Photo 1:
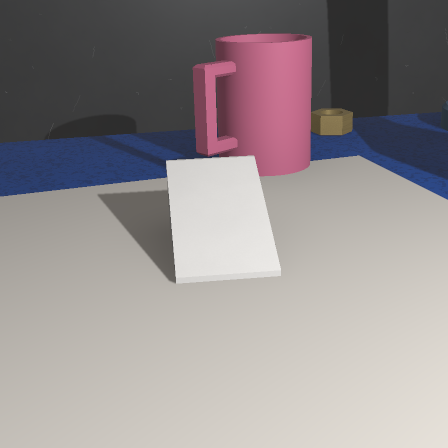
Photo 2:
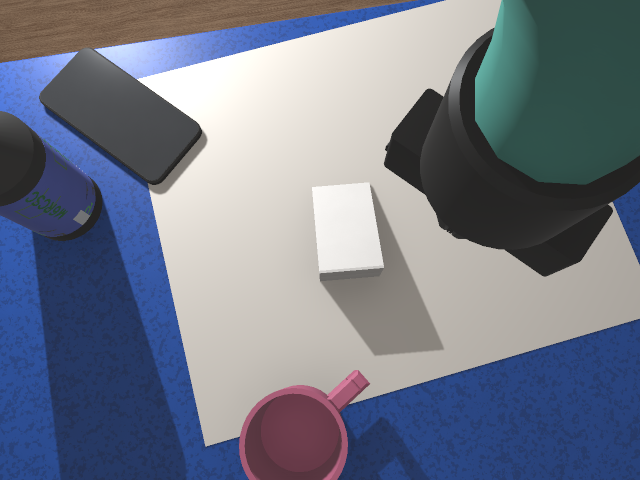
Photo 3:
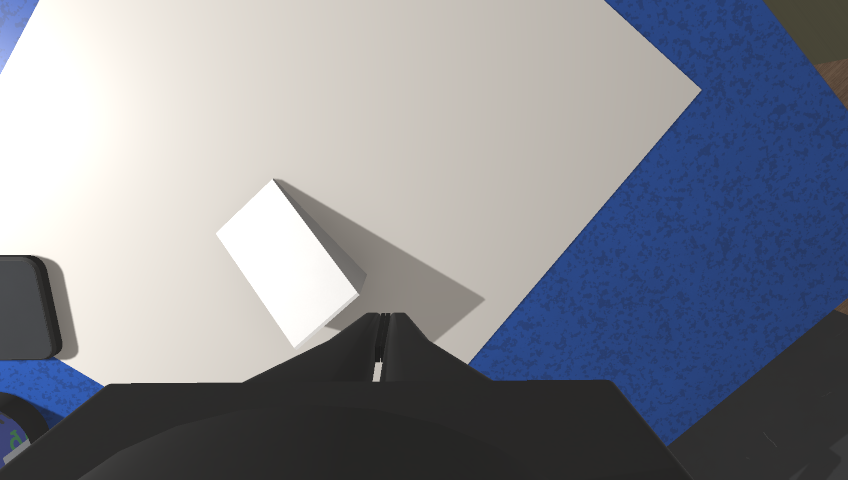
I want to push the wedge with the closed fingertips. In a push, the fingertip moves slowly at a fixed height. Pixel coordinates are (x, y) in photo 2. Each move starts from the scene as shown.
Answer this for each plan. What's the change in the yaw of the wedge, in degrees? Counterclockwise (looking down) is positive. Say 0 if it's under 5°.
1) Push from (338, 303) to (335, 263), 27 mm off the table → -13
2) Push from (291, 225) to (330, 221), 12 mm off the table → -19
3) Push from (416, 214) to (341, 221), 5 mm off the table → 38
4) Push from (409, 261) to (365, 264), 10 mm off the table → -21
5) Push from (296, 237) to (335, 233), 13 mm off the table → -8
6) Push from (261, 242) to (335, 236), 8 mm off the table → -6
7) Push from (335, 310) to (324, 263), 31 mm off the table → -17
